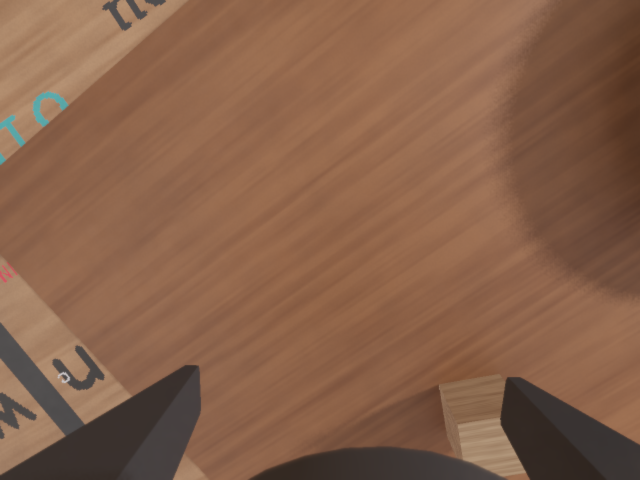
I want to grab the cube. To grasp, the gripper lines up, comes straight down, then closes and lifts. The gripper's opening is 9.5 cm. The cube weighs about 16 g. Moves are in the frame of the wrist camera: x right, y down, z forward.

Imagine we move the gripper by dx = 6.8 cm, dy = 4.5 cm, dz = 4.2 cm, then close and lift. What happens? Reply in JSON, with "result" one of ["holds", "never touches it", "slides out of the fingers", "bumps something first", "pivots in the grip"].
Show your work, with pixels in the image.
Open fingertips: (392, 458) and (621, 467)
Their height above the table: 3.7 cm
Way in: clear.
Between the pads: nothing. They close 0.7 cm short of it.
Answer: {"result": "never touches it"}
